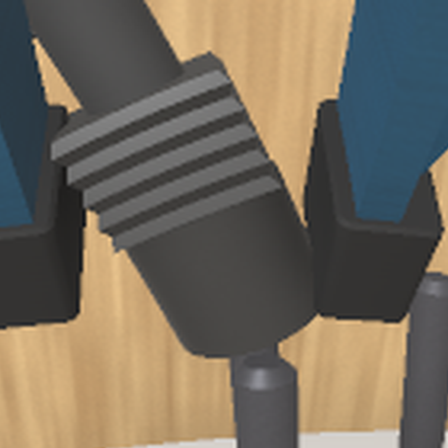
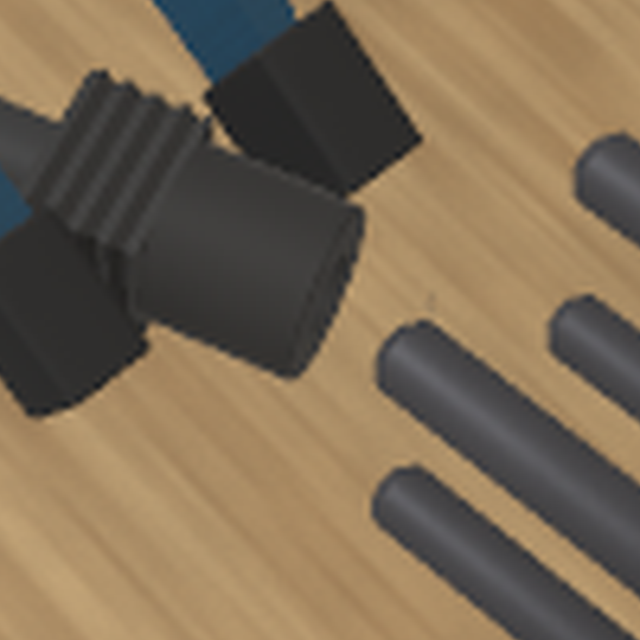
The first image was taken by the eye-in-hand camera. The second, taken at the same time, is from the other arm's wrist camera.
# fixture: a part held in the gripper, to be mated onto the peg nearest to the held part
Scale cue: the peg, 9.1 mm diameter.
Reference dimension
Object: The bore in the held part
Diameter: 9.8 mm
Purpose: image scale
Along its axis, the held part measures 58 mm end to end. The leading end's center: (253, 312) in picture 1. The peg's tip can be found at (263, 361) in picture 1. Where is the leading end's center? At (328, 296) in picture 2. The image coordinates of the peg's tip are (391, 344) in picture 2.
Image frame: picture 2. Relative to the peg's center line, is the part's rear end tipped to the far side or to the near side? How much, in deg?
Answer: Near side, 12°
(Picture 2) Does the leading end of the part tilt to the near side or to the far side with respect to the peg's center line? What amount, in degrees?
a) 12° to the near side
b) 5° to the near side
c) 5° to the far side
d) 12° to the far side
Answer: d
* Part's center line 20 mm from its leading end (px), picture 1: (185, 179)
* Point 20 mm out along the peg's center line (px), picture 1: (253, 222)
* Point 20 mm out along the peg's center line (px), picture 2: (254, 236)
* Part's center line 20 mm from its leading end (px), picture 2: (158, 222)
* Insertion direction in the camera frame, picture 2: [0.74, 0.63, -0.25]
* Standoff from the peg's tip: 8.2 mm
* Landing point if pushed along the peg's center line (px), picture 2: (386, 341)
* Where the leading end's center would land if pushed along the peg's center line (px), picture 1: (257, 367)
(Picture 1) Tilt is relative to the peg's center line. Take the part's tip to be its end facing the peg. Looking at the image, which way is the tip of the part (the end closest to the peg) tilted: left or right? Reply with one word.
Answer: right
